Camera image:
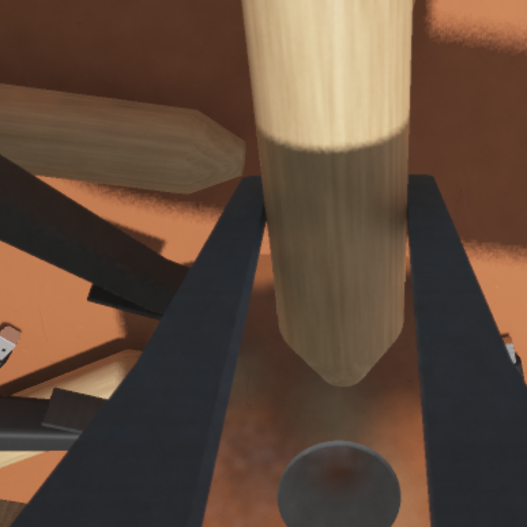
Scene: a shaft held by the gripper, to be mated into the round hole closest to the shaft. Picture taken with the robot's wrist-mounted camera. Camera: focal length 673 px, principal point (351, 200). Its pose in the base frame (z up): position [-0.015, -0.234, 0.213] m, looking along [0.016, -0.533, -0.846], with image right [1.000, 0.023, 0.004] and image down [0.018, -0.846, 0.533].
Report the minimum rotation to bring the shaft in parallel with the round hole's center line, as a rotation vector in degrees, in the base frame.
[-2, 0, -3]

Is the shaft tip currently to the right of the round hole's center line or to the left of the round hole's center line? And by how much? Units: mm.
Right, 0.3 mm

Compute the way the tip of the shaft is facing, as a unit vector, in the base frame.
[0.05, -1.00, -0.03]

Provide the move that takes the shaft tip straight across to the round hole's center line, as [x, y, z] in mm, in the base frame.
[-0.4, 0.0, 6.3]

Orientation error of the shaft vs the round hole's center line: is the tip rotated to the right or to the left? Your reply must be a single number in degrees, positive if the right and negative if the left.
3

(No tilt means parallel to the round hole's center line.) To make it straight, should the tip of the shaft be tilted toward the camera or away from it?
The tip should be tilted 2° toward the camera.

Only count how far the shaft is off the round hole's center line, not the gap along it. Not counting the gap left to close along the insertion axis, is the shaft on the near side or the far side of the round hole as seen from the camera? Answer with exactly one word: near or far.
far

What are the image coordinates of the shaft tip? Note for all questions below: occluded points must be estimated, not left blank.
(343, 368)

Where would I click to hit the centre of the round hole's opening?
(339, 492)

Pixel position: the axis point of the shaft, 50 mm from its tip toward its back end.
(335, 195)

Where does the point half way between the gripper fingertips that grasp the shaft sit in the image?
(338, 182)

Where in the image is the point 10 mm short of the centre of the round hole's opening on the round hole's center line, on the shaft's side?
(339, 468)

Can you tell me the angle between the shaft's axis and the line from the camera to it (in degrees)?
42°

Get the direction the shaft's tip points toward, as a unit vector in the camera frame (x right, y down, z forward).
[0.02, 0.83, 0.56]

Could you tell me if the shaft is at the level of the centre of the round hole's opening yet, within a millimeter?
No

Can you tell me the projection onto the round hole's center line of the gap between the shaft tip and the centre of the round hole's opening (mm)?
39.3 mm

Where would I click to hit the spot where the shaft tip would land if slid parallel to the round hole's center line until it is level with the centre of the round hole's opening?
(340, 471)

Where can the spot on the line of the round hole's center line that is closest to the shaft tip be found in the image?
(341, 388)
